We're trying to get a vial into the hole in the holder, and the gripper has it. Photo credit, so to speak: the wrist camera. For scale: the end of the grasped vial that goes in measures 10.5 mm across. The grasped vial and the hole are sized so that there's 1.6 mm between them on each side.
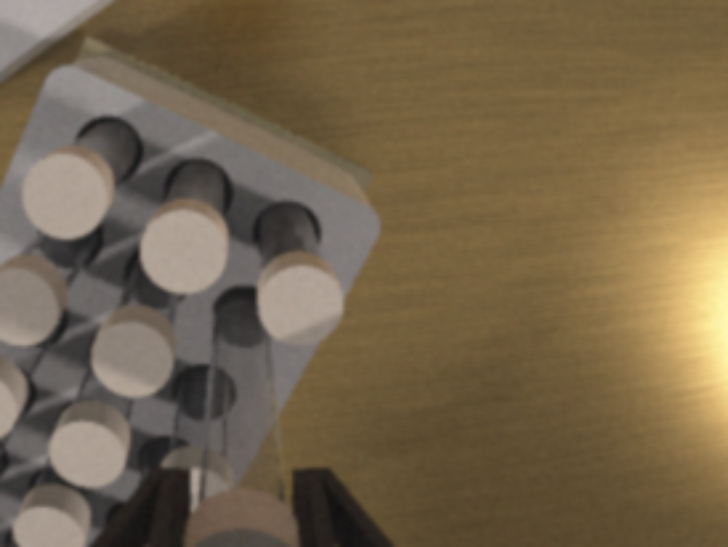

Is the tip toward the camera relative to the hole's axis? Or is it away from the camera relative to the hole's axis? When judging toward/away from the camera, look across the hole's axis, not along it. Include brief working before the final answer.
Tip at x=241, y=324, hole at x=243, y=316
Gap along the axis ≈ 13.0 mm
Pushed straight in, it lands at x=241, y=300
Its miss has a component of 16.6 px toward the camera
Scale that way ≈ 4.64 px/mm
Offset = 16.6 / 4.64 = 3.6 mm
=> toward

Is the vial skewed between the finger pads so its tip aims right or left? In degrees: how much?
0°

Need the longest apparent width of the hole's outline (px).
68

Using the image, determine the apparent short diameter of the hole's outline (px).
63

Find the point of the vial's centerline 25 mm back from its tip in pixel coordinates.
x=241, y=383

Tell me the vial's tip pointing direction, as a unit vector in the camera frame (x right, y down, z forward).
[0.00, -0.27, 0.96]
